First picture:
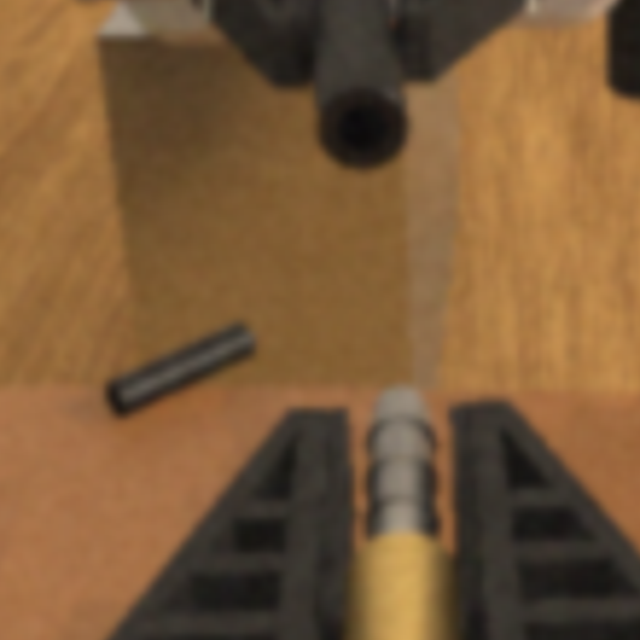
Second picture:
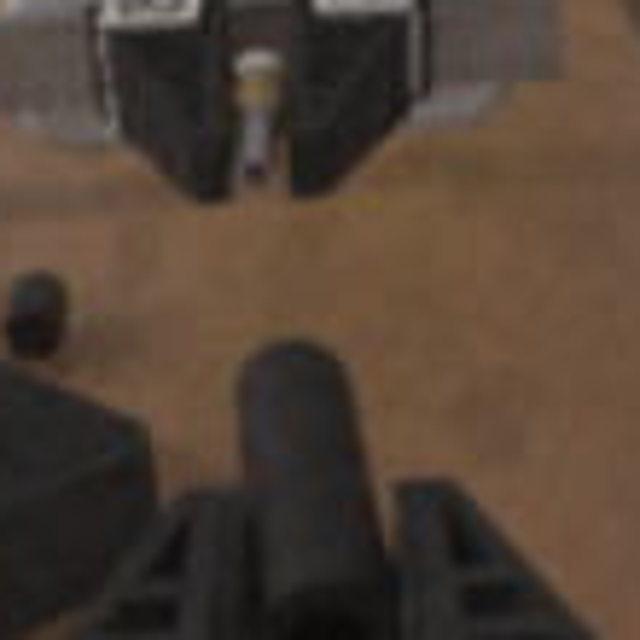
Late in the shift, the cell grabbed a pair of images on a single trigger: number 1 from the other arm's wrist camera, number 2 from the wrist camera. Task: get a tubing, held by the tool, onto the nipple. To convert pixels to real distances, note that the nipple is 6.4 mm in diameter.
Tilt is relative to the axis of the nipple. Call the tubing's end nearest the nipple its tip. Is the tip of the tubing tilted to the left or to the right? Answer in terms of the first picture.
The tip is tilted to the right.

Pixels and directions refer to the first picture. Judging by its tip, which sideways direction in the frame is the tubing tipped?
Right

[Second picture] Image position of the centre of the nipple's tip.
(257, 174)

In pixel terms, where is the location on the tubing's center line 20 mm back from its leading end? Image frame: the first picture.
(358, 72)

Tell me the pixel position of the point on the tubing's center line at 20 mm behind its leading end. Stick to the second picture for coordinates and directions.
(306, 481)

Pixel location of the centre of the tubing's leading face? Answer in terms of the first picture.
(363, 129)

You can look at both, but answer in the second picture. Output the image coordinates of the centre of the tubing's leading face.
(293, 391)

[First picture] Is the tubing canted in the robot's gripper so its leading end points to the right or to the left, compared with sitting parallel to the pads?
Right

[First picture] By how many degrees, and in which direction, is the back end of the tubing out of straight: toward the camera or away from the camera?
2°, toward the camera

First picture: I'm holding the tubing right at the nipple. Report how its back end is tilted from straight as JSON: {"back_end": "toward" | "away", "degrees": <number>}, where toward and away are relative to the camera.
{"back_end": "toward", "degrees": 2}

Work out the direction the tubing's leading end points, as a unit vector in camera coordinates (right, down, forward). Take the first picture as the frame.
[0.06, 0.61, -0.79]

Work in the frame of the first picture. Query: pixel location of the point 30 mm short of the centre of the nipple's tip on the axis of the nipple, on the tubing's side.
(399, 263)

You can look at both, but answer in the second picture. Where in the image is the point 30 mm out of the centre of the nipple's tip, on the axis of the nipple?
(255, 252)

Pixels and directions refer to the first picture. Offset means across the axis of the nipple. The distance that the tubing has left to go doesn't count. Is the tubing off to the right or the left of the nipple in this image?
The left

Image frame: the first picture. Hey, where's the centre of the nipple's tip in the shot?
(400, 410)

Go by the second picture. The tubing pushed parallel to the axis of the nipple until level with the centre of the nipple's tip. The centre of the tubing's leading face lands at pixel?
(287, 170)

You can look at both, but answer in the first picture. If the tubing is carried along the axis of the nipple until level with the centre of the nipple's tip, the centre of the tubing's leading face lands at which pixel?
(351, 410)

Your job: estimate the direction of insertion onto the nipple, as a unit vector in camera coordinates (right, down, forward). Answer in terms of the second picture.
[-0.01, -0.59, 0.81]

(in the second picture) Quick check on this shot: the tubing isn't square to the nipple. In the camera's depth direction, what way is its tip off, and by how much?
Away from the camera, 2°
